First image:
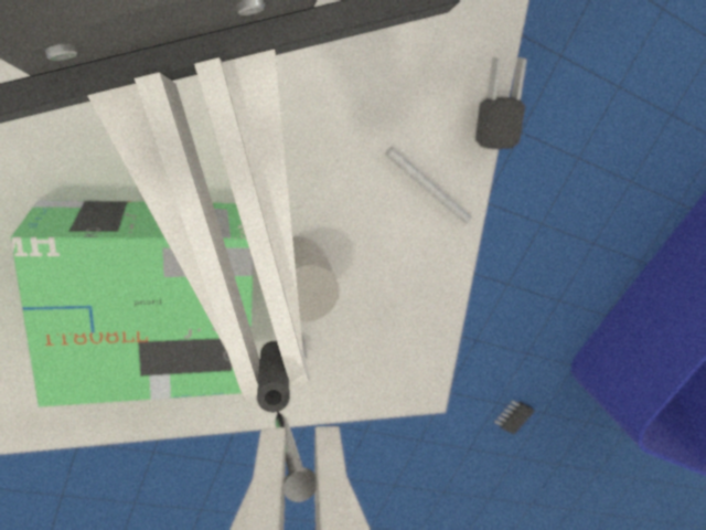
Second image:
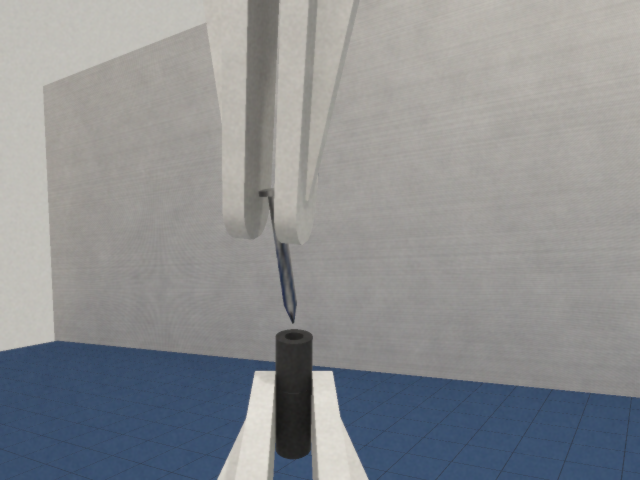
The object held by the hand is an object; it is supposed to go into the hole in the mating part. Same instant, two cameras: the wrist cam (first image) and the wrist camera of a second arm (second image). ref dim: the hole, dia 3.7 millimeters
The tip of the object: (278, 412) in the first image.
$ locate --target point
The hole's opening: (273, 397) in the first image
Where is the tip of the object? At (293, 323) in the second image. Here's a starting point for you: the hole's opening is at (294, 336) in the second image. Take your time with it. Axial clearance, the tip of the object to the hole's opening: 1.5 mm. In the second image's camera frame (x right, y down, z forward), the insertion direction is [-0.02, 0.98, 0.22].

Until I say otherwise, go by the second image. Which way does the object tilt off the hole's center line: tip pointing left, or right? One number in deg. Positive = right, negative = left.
8.2
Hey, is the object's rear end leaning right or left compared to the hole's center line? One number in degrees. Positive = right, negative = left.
-8.2
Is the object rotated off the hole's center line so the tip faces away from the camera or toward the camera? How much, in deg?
1.7° toward
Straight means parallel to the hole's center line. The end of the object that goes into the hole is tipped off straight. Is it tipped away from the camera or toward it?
toward
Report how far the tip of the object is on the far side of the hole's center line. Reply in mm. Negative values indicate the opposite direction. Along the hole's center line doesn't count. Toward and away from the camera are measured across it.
2.8
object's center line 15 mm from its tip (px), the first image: (289, 450)
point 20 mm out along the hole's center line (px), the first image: (272, 450)
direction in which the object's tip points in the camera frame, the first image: [-0.27, -0.23, 0.94]
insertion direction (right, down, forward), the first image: [-0.13, -0.24, 0.96]
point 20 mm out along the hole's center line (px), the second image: (295, 233)
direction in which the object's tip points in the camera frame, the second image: [0.12, 0.97, 0.19]
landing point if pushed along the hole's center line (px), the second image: (293, 330)
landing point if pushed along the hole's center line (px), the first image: (278, 408)
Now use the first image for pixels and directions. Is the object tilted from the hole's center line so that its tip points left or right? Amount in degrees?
8.3° left
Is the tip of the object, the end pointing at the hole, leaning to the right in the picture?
No
